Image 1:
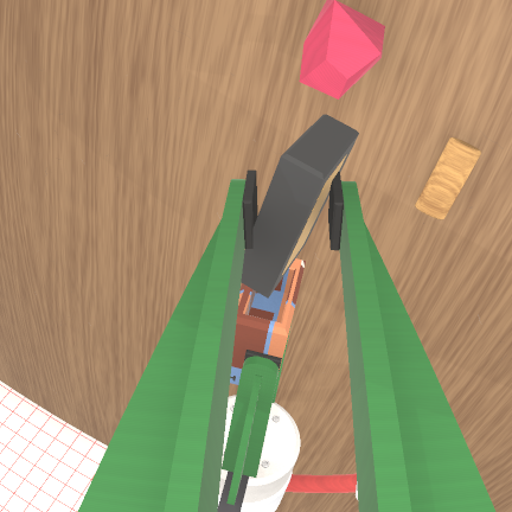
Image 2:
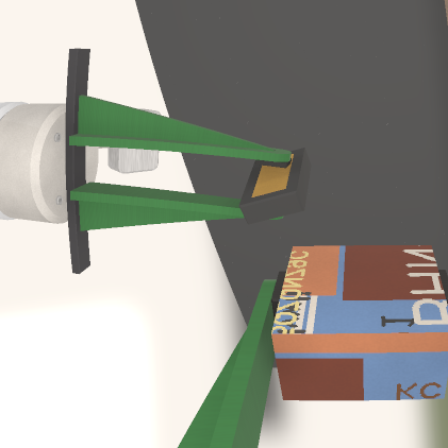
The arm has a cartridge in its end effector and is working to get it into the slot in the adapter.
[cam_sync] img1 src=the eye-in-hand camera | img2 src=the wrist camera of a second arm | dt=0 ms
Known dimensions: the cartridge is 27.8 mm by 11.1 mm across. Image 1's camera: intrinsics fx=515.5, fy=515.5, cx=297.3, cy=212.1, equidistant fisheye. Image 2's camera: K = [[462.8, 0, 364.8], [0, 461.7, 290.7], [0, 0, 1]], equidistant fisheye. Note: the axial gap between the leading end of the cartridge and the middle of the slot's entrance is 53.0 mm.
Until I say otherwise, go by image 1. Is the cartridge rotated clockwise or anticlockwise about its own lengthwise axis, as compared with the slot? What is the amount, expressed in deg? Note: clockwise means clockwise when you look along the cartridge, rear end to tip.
clockwise, 14°

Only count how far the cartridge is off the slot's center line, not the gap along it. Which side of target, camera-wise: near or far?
Near.

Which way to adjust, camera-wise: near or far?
Far.

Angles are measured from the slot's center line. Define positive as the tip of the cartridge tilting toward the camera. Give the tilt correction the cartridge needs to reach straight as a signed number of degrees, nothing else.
2

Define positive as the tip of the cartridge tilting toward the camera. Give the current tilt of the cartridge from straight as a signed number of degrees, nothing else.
-2

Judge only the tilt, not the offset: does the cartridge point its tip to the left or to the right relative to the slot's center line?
left

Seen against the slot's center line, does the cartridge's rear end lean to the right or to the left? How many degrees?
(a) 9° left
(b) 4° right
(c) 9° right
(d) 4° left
c

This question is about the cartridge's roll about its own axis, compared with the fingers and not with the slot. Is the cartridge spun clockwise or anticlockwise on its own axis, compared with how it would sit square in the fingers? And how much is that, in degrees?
clockwise, 24°

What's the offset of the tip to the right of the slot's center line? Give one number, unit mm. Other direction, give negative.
-2
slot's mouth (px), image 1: (270, 290)
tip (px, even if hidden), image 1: (271, 262)
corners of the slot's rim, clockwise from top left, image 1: (262, 261), (294, 269), (280, 321), (244, 312)
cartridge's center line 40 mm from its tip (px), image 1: (317, 157)
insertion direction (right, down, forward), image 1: [-0.17, 0.77, 0.61]
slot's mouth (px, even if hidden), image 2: (356, 272)
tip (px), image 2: (271, 209)
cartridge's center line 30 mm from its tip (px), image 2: (279, 176)
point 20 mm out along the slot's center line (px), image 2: (356, 244)
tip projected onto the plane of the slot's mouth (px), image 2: (246, 271)
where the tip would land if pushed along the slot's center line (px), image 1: (252, 362)

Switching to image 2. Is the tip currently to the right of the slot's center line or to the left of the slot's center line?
left

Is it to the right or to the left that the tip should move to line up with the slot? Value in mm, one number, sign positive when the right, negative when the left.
37
